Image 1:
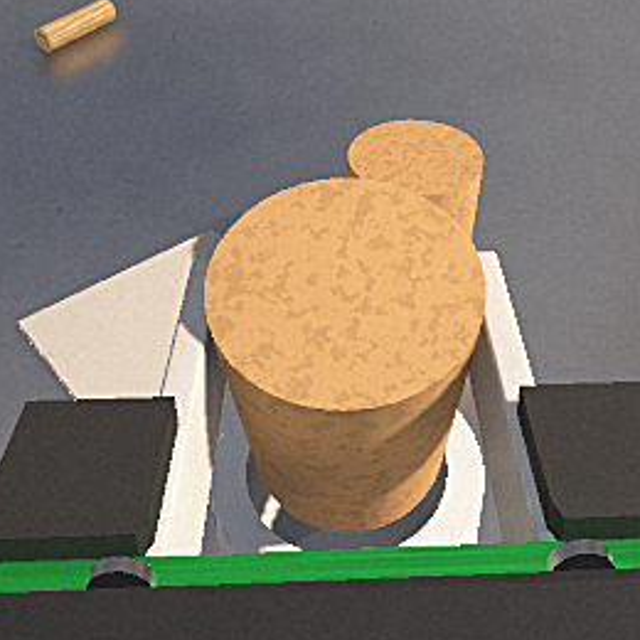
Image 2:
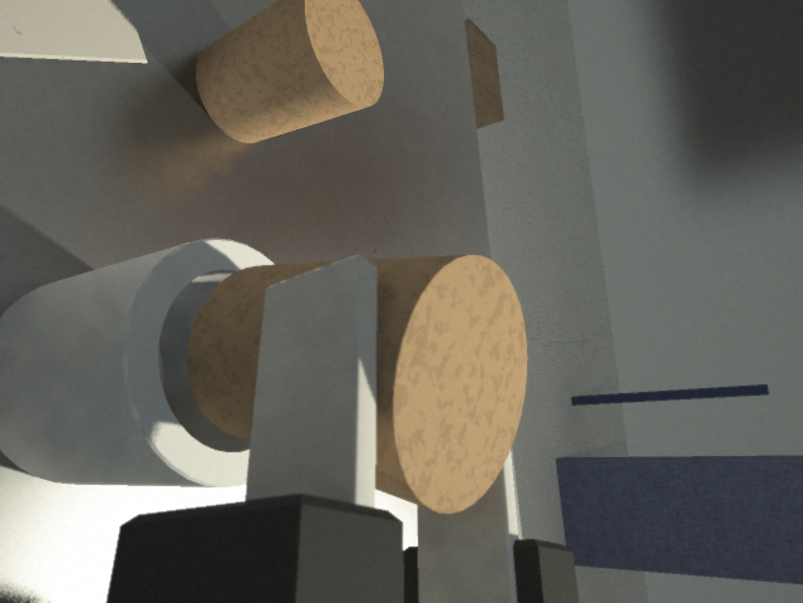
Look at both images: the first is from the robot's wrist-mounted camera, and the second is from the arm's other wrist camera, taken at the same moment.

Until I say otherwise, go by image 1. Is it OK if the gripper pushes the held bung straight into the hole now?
Not yet. Swing the held bung's tail end 12° farther from the camera, pivoting on its leading end. Shift the held bung 1 mm closer to the camera. Then slide it straight in.
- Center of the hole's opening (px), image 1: (347,464)
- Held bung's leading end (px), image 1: (349,437)
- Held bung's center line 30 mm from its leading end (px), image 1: (346,325)
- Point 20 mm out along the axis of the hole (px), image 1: (346,372)
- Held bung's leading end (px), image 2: (262,351)
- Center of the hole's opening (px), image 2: (237,359)
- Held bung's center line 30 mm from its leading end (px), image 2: (412,373)
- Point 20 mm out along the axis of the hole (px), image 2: (332,346)
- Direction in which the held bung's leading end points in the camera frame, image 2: [-0.80, -0.05, 0.60]
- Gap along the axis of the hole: 5 mm
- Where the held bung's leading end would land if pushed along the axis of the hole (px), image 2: (240,354)
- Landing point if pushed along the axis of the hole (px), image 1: (349,459)
